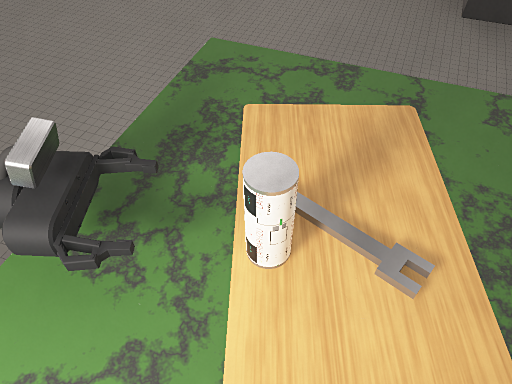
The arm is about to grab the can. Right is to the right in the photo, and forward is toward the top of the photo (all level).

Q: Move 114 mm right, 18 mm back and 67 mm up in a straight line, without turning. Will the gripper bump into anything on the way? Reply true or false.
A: false
